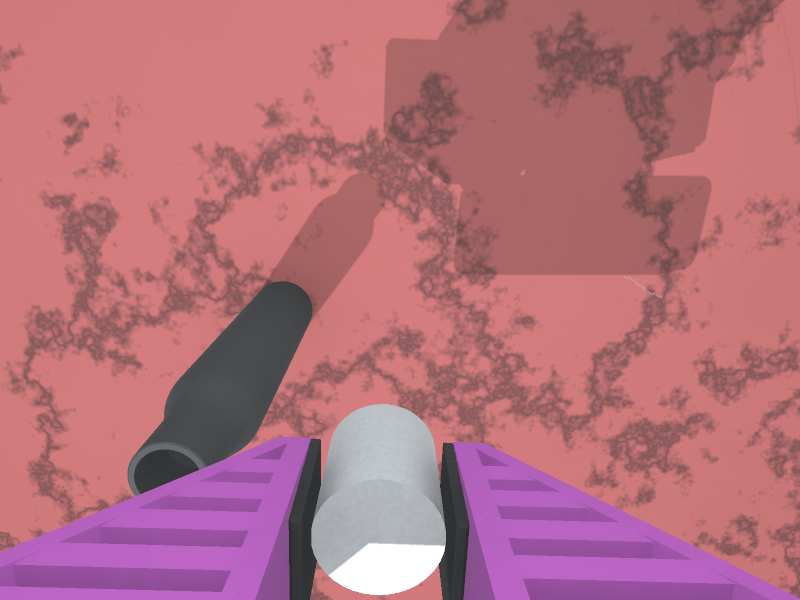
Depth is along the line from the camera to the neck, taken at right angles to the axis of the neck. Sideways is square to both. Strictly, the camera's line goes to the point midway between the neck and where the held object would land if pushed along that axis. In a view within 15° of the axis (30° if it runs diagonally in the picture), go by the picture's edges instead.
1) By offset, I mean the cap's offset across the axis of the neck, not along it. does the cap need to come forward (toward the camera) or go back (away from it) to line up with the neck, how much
back, 20.1 mm
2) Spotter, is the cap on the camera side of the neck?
Yes
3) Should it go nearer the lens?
No
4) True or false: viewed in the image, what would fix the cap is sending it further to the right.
False
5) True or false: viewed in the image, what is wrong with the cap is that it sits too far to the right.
True
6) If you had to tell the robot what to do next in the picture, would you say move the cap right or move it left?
I'd say move it left.
